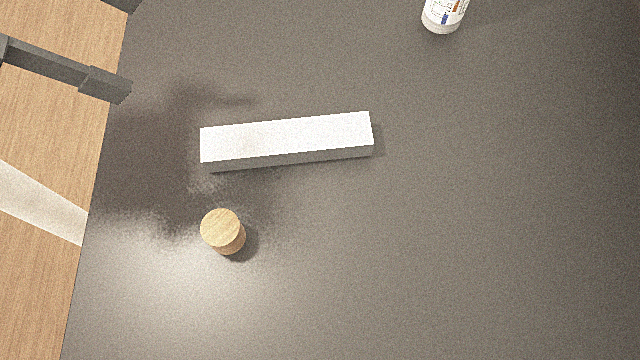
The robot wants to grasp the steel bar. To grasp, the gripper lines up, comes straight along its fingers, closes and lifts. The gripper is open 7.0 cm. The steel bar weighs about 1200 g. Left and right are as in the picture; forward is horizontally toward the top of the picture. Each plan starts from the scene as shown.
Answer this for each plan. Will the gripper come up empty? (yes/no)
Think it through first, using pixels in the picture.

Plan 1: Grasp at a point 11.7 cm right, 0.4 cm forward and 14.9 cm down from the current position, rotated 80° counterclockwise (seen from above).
Open fingertips: [271, 135] and [338, 142]
Their height above the table: -0.2 cm
Way in: a finger hits the steel bar at [252, 156].
Answer: yes

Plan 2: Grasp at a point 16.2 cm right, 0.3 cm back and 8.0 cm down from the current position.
Open fingertips: [349, 75] and [356, 144]
Their height above the table: 6.8 cm
Way in: clear.
Between the pads: nothing. They close 5.2 cm to the side of it.
Answer: yes

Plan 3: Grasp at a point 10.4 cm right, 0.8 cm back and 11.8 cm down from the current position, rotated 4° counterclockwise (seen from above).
Open fingertips: [285, 104] and [293, 168]
Their height above the table: 2.9 cm
Way in: clear.
The fingers overlap it by 0.3 cm from their tips.
Width at the pads: 3.7 cm
Once gripped, the pads press on it head-on.
Weight: about 1200 g
Center of mass: [287, 142]
The pads can hold that.
Answer: no

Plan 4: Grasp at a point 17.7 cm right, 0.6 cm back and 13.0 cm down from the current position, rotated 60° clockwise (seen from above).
Open fingertips: [335, 156] and [393, 121]
Their height above the table: 1.7 cm
Way in: a finger hits the steel bar at [321, 136].
Answer: yes

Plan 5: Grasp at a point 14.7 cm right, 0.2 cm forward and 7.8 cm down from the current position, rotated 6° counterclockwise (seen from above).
Open fingertips: [328, 70] and [343, 137]
Their height above the table: 7.0 cm
Way in: clear.
Between the pads: nothing. They close 5.4 cm to the side of it.
Answer: yes
